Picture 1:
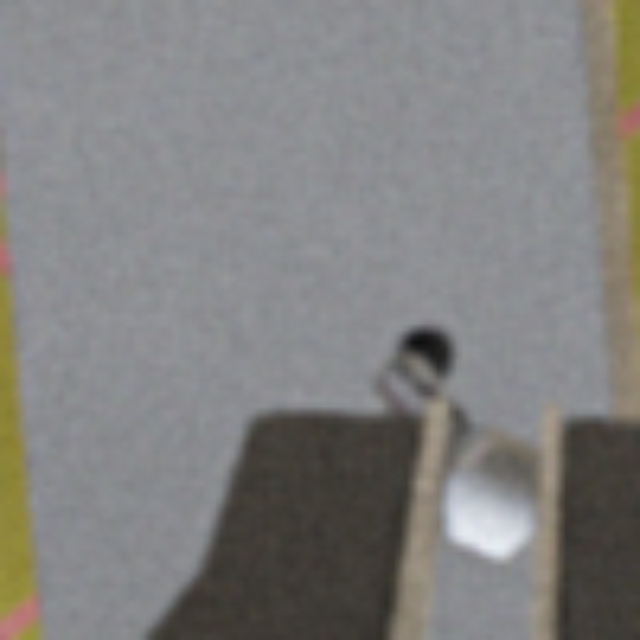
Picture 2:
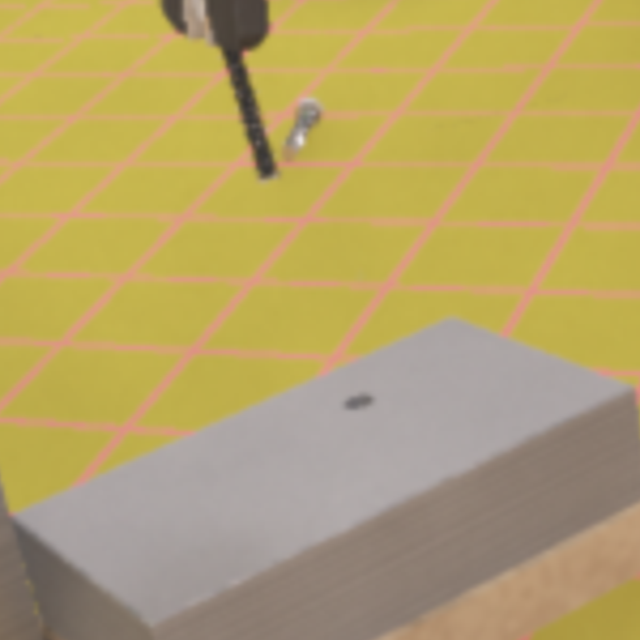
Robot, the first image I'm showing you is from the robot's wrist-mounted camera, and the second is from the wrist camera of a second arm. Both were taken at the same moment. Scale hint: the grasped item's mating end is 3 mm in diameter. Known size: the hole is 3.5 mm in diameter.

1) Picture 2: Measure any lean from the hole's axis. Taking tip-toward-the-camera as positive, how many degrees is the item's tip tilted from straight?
14 degrees
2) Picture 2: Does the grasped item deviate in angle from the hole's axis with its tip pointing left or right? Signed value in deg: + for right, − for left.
5
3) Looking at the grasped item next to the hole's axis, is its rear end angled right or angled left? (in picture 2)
left
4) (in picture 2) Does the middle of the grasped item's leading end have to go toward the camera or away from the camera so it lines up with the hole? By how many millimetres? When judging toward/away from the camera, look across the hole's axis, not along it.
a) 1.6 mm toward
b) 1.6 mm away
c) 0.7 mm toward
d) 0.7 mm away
b
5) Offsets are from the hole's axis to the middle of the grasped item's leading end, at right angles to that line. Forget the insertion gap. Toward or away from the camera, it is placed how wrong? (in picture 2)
Too much toward the camera
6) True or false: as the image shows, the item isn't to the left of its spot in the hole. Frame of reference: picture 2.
False
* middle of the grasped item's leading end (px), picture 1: x=401, y=383
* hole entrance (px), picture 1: x=425, y=355
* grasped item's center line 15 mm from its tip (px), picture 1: x=466, y=463
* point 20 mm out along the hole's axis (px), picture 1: x=405, y=437
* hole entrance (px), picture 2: x=358, y=402
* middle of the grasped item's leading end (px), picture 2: x=269, y=179
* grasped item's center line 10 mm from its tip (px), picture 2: x=243, y=89
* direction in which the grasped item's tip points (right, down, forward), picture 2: [0.29, 0.93, 0.21]
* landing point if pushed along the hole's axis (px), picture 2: x=320, y=415
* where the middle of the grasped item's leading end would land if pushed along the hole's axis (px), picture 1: x=432, y=272
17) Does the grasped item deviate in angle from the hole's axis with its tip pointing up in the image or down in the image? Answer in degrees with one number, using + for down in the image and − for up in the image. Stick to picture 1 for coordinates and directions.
-1
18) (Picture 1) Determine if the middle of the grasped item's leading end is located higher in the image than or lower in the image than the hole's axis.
higher
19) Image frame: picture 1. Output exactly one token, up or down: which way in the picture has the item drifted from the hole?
up
